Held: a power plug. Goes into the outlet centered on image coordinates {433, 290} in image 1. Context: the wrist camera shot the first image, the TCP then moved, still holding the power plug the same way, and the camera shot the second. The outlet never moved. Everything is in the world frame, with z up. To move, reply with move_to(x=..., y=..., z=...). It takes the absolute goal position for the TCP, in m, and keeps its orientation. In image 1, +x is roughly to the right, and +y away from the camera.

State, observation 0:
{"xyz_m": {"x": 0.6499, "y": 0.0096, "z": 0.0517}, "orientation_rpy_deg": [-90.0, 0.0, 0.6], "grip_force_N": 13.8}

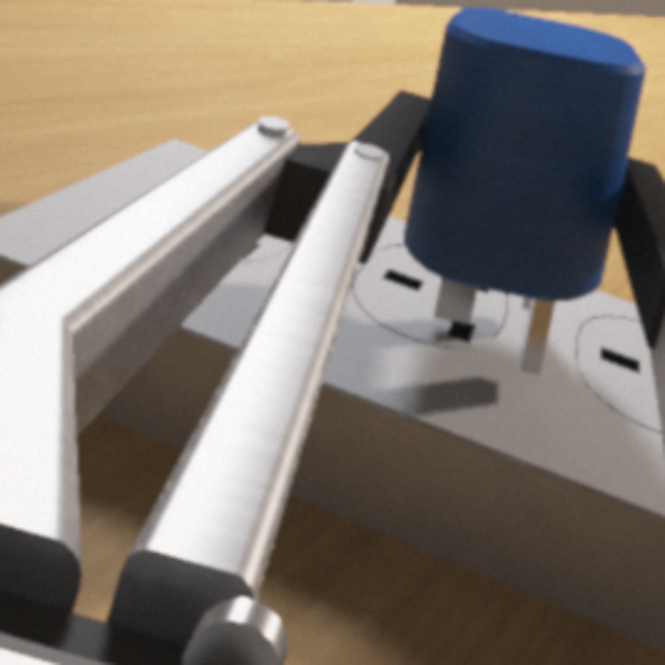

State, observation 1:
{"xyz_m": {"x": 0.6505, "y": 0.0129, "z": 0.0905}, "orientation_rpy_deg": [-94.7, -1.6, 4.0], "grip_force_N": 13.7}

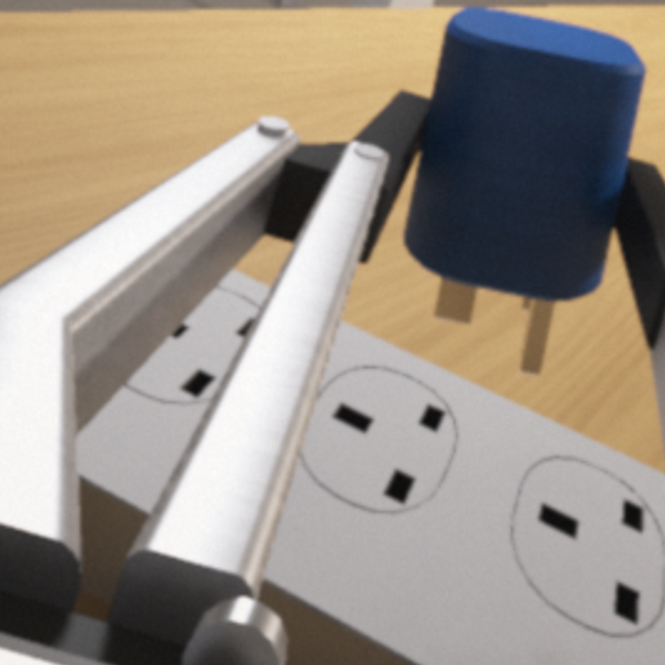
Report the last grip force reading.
13.7 N
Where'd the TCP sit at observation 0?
{"x": 0.6499, "y": 0.0096, "z": 0.0517}
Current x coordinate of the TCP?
0.6505
